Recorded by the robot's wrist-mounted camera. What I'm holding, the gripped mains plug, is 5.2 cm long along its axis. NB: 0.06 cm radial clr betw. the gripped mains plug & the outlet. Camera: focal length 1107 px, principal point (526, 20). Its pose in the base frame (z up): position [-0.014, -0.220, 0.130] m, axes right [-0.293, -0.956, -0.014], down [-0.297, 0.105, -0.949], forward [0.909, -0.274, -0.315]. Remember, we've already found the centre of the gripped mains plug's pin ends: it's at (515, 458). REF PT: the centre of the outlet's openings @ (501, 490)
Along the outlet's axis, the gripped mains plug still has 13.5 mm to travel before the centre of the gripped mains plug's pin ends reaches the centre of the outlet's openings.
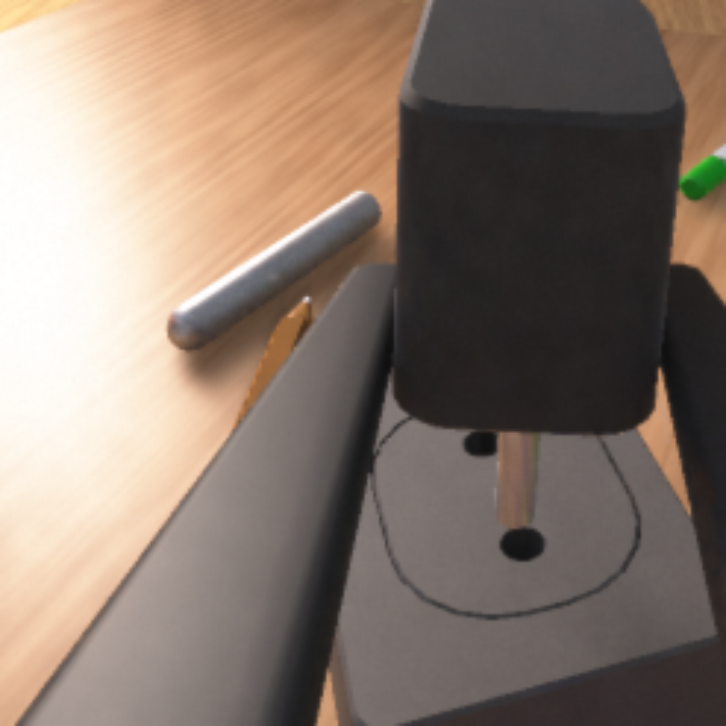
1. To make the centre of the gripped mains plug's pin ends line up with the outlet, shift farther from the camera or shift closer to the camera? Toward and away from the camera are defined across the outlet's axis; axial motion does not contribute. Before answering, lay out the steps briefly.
Leading end at (515, 458), outlet at (501, 490)
Gap along the axis ≈ 13.5 mm
Pushed straight in, it lands at (517, 550)
Its miss has a component of 60.3 px closer to the camera
Scale that way ≈ 5.92 px/mm
Offset = 60.3 / 5.92 = 10.2 mm
Answer: farther

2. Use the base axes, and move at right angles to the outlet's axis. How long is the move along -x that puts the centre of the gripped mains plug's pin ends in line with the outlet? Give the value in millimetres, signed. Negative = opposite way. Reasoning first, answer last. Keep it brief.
Move right ≈ -1.8 mm, along [-0.26, -0.96, 0.00]
Move farther from the camera ≈ 10.2 mm, along [0.96, -0.26, 0.00]
x: -1.8 × -0.26 + 10.2 × 0.96 = 10.3 mm
Answer: -10.3

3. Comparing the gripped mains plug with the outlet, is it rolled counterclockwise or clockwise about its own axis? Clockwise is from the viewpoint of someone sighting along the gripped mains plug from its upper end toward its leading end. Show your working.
Across its leading end, its midline runs from (497, 457) to (533, 459)
Matched to the outlet, that would run from (498, 461) to (532, 455)
So it's rolled about 17° clockwise
Answer: clockwise

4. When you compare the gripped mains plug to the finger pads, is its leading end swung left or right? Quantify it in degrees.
3° left

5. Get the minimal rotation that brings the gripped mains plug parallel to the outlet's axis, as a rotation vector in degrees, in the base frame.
[-4, 0, 0]

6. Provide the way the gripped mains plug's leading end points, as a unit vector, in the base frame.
[0.01, 0.07, -1.00]

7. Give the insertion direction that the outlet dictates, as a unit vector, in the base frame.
[0.00, 0.00, -1.00]

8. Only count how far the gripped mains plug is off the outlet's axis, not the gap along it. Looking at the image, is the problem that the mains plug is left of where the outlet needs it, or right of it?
It's right of it.

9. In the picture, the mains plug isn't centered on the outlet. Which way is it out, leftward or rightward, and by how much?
Rightward, 1.8 mm

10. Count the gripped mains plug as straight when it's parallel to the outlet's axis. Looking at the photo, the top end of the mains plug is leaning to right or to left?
right

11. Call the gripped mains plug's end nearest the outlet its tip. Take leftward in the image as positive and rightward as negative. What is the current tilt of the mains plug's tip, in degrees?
4°
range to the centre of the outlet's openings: 15.6 cm
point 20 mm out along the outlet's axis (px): (498, 359)
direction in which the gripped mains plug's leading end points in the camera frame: [-0.06, 0.95, 0.30]
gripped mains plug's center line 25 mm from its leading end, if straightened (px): (511, 271)
